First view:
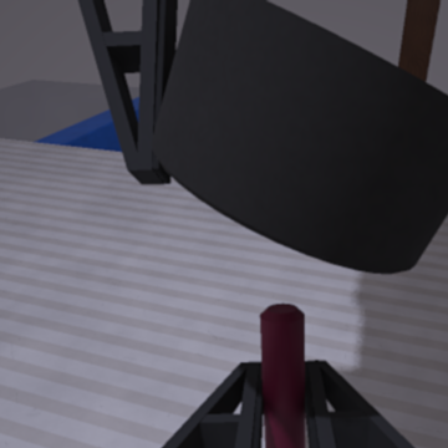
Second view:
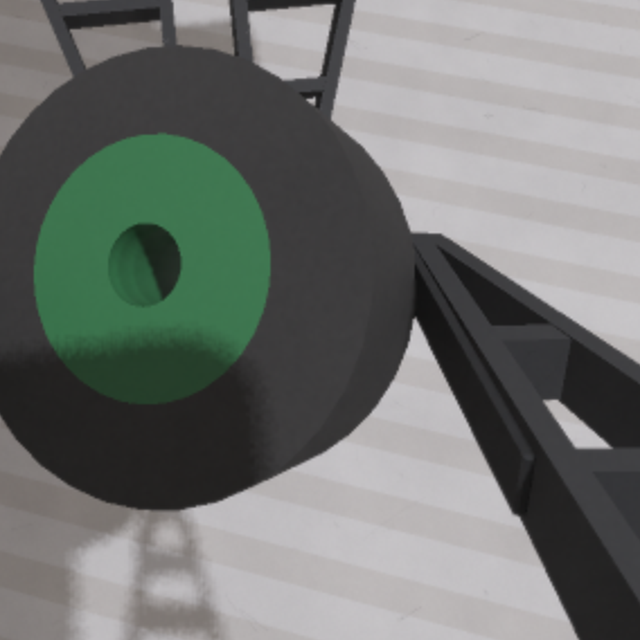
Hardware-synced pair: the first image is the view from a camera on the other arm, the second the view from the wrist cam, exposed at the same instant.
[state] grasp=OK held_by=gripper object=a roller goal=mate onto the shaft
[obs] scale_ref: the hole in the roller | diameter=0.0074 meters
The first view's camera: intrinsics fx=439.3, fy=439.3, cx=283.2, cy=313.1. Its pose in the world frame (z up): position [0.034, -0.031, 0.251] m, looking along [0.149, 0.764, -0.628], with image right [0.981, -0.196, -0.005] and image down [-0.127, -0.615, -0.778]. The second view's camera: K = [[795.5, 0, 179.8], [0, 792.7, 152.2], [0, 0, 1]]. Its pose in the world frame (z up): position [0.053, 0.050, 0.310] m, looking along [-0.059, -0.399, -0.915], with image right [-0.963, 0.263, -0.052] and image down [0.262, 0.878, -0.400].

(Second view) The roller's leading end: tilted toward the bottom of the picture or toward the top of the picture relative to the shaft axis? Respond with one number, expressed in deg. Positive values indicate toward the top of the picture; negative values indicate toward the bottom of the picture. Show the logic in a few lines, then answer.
Leading end at (229, 277)
10 mm back along its center line: (189, 271)
If it were straight, that would be at (234, 285)
The difference has a component of 12.9 px toward the top of the picture
At about 10.23 px/mm, that's 12.9 / 10.23 = 1.3 mm
Its back end leans asin(1.3 / 10) = 7° that way, so its leading end points toward the bottom of the picture
Final answer: -7
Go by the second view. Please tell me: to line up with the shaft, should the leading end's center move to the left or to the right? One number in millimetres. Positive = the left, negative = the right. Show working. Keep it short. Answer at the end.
Leading end at (229, 277), shaft at (233, 262)
Gap along the axis ≈ 16.6 mm
Pushed straight on, it lands at (222, 267)
Its miss has a component of 10.8 px to the left
Scale that way ≈ 7.65 px/mm
Offset = 10.8 / 7.65 = 1.4 mm
Final answer: -1.4
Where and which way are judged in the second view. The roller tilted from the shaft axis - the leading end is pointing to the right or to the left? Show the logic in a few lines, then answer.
Leading end at (229, 277)
10 mm back along its center line: (189, 271)
If it were straight, that would be at (234, 285)
The difference has a component of 44.0 px to the left
At about 10.18 px/mm, that's 44.0 / 10.18 = 4.3 mm
Its back end leans asin(4.3 / 10) = 25° that way, so its leading end points to the right
Final answer: Right
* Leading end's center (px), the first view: (289, 200)
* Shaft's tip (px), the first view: (282, 308)
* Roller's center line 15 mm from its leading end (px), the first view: (336, 95)
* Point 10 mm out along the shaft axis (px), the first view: (280, 245)
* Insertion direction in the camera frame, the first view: [0.02, 0.94, 0.34]
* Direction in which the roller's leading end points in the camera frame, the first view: [-0.40, 0.79, 0.46]
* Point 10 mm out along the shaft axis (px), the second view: (238, 267)
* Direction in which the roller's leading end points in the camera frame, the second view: [0.44, 0.20, 0.88]
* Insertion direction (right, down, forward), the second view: [0.01, 0.08, 1.00]
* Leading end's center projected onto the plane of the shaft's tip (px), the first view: (291, 307)
